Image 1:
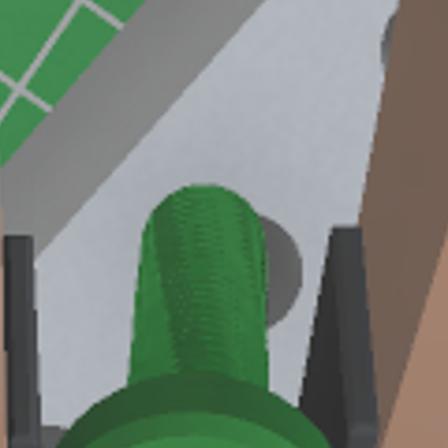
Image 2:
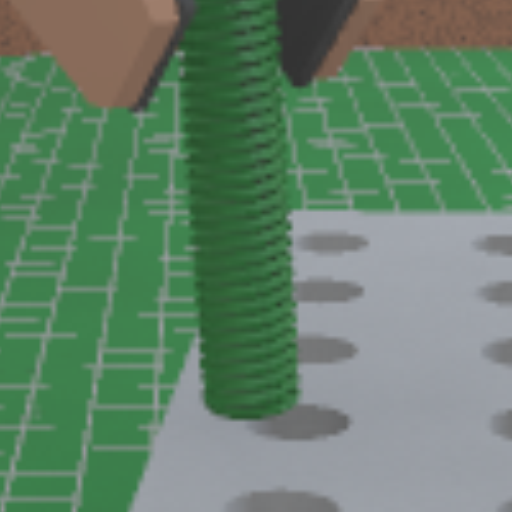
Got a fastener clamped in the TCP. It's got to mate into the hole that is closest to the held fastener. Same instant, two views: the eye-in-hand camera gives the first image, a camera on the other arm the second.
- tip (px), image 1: (203, 241)
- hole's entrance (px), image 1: (237, 275)
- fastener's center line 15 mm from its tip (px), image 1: (199, 331)
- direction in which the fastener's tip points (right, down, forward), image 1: [0.06, -0.51, 0.86]
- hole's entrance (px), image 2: (296, 421)
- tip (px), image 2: (251, 401)
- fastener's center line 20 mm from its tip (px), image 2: (236, 159)
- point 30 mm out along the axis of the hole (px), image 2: (294, 46)
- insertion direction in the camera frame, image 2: [0.02, 0.96, 0.27]
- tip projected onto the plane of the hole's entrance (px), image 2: (251, 418)
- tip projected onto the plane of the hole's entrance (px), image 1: (201, 234)

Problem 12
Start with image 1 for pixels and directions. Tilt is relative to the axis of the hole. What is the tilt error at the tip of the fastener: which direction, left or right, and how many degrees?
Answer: Right, 5°

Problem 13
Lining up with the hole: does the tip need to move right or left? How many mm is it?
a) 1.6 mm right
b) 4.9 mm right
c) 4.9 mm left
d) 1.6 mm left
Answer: a

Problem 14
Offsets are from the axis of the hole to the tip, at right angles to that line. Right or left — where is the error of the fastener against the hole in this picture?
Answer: Left

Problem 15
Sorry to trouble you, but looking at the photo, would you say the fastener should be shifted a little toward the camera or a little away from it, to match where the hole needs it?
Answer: away

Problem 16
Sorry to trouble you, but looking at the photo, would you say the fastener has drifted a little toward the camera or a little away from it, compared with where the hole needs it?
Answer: toward
